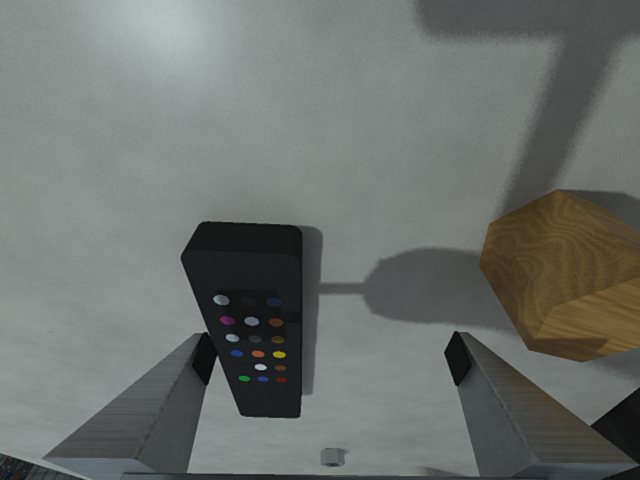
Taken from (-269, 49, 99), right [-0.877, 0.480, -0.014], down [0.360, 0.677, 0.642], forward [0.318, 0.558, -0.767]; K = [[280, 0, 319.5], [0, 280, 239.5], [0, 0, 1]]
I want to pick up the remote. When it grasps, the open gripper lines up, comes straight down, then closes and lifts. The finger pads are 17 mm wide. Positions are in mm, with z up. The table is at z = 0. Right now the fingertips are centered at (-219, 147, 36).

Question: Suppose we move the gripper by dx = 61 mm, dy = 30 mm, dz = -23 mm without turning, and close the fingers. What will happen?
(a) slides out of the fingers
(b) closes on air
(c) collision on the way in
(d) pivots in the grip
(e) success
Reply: e

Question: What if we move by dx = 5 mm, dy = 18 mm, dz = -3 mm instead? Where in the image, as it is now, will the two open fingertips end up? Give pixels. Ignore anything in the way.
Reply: (232, 356) and (442, 356)
